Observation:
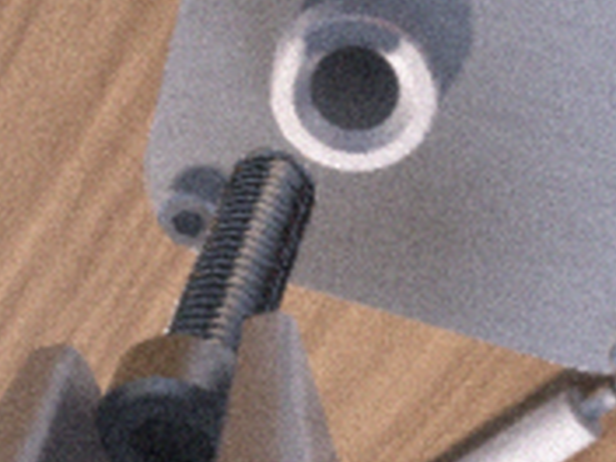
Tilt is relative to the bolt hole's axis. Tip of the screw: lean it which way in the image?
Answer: Left
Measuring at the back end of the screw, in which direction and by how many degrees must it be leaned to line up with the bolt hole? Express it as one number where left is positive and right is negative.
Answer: -8°
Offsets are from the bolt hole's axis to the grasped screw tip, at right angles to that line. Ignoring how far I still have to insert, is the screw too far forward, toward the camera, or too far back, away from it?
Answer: It's too far back.
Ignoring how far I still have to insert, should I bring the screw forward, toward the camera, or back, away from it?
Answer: I should bring it forward.
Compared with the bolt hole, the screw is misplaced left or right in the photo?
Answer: Left
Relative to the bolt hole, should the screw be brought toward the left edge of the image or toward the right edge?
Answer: It should be brought toward the right edge.
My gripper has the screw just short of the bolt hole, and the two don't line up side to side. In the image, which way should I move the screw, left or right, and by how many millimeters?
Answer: Right, 6.3 mm
